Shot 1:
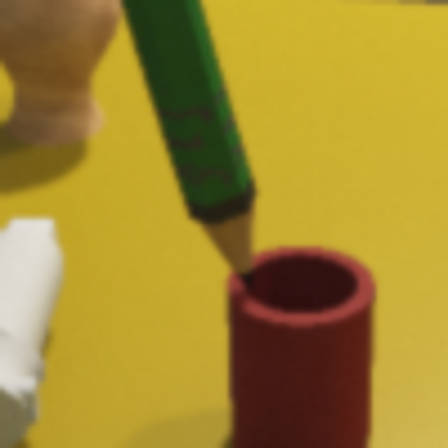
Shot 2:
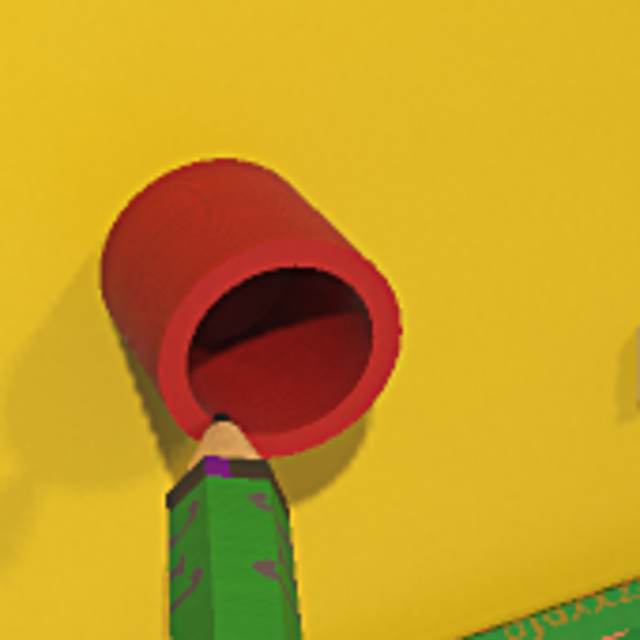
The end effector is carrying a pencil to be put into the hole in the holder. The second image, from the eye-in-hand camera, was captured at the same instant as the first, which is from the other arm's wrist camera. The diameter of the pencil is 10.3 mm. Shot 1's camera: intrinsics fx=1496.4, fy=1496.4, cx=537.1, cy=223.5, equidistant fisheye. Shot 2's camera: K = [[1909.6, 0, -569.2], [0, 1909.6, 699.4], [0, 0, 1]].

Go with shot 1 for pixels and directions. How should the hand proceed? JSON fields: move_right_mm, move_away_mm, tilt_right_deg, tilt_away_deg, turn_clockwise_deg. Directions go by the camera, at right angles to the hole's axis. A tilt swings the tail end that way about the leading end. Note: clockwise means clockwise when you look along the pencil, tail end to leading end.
{"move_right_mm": 7.3, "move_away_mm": 1.6, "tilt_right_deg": 15, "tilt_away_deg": 1, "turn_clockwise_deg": 0}
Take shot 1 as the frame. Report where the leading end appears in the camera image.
[249, 287]
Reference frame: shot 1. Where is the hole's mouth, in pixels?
[300, 283]
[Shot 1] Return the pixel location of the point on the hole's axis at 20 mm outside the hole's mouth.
[302, 158]
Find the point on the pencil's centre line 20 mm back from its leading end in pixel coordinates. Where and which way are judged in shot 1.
[211, 167]
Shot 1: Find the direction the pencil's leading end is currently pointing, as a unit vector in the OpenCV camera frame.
[0.17, 0.84, 0.52]
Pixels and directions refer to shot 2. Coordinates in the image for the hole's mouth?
[279, 352]
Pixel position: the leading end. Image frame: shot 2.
[221, 415]
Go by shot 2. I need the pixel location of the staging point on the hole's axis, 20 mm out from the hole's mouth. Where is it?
[346, 437]
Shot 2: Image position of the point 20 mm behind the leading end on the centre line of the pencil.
[229, 540]
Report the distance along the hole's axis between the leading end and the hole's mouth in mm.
0 mm
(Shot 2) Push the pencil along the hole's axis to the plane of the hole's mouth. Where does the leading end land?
[220, 414]
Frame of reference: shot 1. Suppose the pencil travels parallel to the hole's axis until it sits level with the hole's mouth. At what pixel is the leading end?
[249, 289]
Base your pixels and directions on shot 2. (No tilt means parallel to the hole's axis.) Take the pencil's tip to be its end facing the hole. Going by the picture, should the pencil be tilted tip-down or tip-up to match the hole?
tip-down
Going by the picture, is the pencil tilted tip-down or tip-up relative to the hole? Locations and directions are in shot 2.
tip-up
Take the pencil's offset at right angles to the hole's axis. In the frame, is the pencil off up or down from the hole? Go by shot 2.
down
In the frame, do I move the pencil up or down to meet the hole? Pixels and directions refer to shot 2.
up
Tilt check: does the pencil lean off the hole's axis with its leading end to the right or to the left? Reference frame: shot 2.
right
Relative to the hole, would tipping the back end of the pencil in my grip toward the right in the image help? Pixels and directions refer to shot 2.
Yes
